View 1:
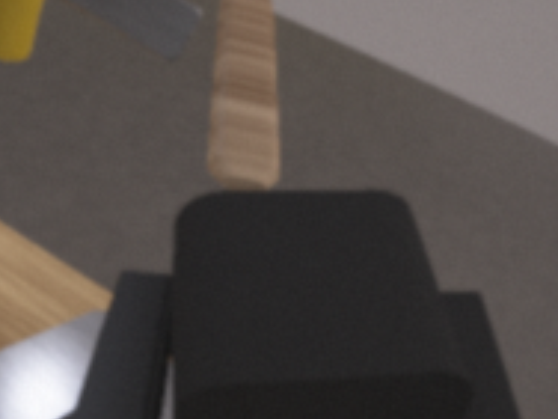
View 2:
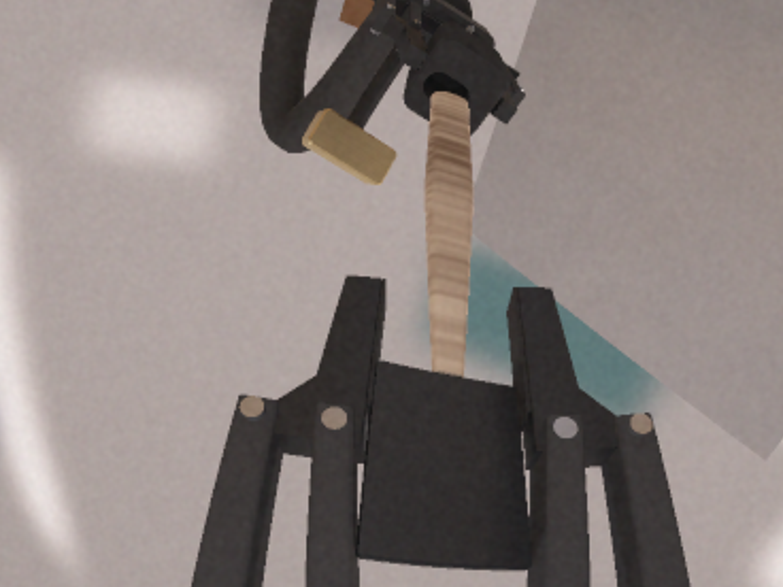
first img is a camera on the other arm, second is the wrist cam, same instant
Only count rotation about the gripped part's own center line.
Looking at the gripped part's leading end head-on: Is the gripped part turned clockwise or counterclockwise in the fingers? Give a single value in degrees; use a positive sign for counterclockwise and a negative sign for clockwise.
15
